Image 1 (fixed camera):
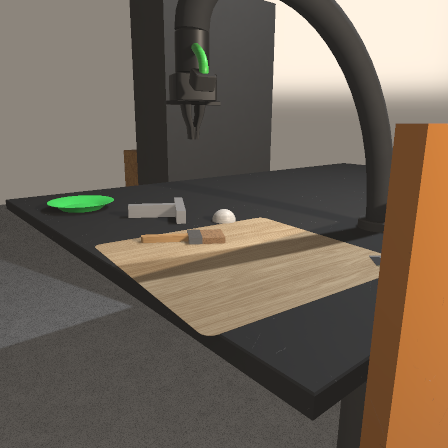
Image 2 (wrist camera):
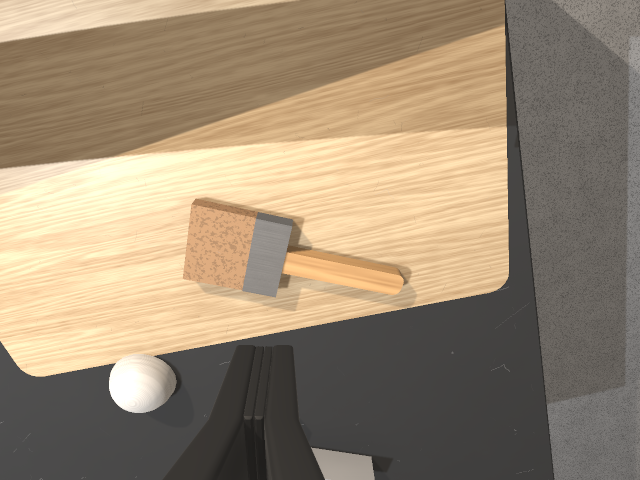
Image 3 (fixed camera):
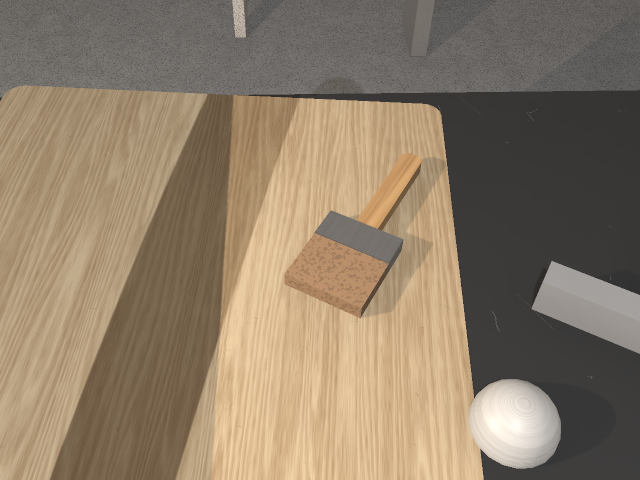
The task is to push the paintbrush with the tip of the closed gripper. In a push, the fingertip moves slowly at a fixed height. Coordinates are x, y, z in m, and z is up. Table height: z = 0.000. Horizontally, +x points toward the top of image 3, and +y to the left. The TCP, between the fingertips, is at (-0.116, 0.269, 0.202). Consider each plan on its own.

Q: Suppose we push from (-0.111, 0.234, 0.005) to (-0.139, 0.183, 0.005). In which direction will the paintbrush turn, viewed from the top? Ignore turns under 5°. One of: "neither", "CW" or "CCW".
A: CW

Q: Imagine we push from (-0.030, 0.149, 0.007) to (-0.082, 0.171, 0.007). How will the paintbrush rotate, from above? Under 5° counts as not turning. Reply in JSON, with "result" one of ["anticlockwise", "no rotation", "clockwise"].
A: {"result": "no rotation"}

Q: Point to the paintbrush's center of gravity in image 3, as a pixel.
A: (361, 237)

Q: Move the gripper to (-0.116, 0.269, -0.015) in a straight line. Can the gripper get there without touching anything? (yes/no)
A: no

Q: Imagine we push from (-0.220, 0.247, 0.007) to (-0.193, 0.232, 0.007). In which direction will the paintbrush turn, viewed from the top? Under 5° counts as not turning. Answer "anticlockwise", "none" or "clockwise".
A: none

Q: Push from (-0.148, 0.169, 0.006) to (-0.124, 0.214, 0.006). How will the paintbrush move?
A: It slides, and turns counterclockwise by about 25° (seen from above).

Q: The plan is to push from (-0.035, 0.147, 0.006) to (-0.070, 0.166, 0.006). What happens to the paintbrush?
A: It slides along with almost no turn.

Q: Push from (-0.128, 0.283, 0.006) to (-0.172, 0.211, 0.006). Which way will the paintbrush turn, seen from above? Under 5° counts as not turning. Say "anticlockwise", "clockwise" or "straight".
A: anticlockwise

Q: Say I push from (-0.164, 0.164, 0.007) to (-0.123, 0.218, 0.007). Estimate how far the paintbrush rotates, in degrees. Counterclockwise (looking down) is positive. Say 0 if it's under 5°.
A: 41

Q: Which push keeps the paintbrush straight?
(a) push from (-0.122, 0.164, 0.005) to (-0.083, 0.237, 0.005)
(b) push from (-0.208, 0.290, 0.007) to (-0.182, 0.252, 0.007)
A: (b)
